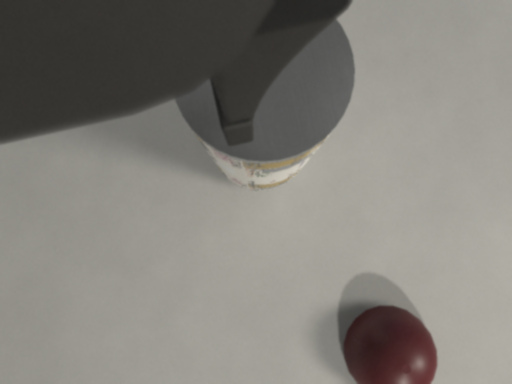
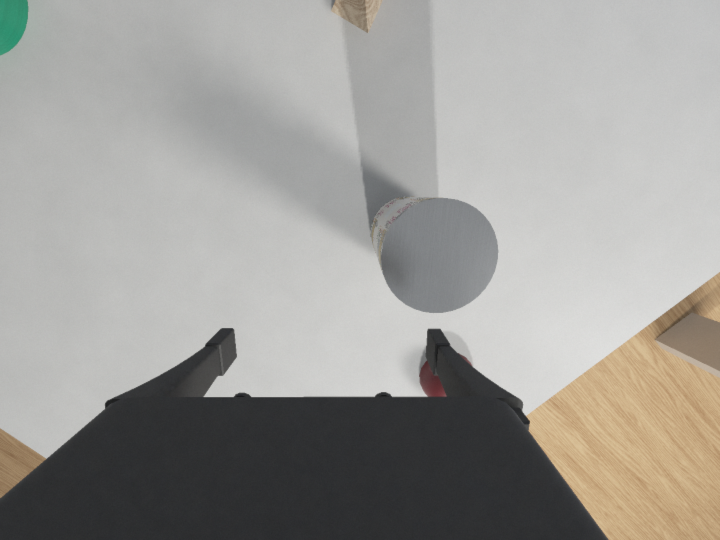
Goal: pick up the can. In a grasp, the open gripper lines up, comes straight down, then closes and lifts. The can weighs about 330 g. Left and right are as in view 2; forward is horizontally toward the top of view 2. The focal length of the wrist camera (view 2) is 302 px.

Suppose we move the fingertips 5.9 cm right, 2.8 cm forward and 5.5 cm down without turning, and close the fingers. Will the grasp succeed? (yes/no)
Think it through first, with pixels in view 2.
Open fingertips: [368, 253] and [506, 254]
Their height above the table: 11.3 cm
Way in: clear.
The fingers overlap it by 0.9 cm from their tips.
Width at the pads: 6.5 cm
Once gripped, the pads press on it head-on.
Weight: about 330 g
Center of mass: [417, 241], 0.2 cm horizontally from the middle of where it's gripped
The pads can hold that.
Answer: yes
